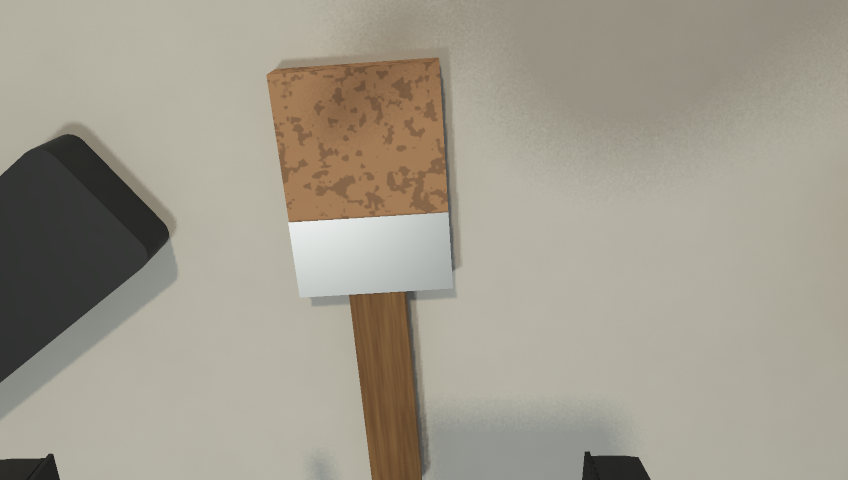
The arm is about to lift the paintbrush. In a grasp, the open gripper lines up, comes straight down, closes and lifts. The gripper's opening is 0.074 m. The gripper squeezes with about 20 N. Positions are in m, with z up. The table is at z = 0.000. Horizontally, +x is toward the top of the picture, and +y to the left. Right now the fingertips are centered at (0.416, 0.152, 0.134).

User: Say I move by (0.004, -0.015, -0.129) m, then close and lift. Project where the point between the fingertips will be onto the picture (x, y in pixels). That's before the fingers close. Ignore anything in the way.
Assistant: (428, 181)

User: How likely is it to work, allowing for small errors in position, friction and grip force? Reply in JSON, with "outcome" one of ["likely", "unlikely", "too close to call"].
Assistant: {"outcome": "unlikely"}

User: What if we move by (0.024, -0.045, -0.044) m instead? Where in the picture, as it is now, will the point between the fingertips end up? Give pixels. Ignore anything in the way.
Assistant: (587, 215)

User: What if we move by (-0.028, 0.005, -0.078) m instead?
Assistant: (351, 355)

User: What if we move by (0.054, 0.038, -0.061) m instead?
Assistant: (158, 39)
